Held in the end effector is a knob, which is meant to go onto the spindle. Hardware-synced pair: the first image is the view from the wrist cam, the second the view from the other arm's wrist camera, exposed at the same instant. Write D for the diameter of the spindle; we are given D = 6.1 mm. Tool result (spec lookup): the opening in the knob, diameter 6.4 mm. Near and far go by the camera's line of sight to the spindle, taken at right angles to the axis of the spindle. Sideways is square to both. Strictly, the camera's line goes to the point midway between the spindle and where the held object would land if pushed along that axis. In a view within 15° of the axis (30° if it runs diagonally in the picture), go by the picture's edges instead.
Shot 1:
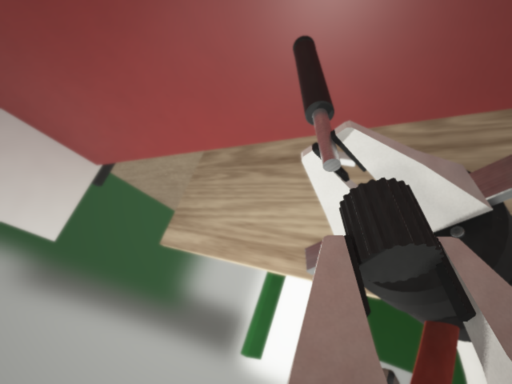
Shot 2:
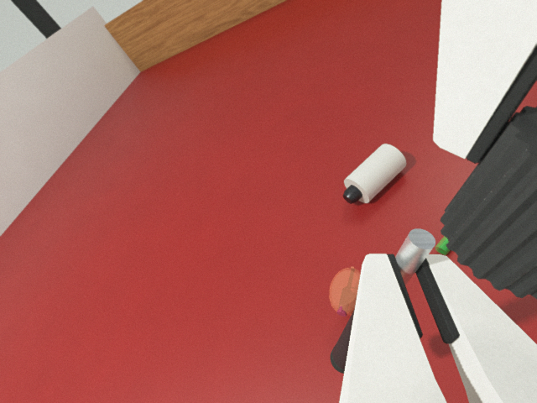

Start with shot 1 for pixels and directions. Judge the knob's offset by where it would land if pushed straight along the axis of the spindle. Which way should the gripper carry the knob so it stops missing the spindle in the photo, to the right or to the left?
It should carry it to the left.
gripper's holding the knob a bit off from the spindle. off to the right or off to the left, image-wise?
to the right
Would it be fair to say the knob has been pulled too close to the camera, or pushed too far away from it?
pushed
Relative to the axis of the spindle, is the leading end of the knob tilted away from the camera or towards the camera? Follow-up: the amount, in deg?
towards, 1 deg
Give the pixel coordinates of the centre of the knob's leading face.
(374, 201)
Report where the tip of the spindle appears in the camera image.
(331, 165)
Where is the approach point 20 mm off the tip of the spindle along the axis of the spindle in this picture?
(343, 212)
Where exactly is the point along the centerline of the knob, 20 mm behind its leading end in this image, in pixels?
(395, 259)
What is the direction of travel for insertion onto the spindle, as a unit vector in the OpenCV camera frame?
[0.01, -0.75, 0.66]
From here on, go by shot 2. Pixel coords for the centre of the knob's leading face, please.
(503, 242)
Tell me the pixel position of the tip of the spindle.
(422, 238)
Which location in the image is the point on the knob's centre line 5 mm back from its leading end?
(520, 226)
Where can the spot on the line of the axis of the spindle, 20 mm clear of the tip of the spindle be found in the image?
(462, 176)
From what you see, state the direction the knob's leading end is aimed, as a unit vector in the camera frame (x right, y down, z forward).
[-0.03, 0.66, 0.75]
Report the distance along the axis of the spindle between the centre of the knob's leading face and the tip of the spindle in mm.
13 mm
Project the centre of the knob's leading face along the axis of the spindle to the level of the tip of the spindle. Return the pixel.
(467, 278)
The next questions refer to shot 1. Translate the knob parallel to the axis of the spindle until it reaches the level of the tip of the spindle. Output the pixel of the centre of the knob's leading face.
(364, 172)
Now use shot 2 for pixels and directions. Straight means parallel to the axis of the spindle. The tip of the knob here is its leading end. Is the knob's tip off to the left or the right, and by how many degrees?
The left, 2°
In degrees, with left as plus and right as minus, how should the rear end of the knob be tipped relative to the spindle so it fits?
+2°
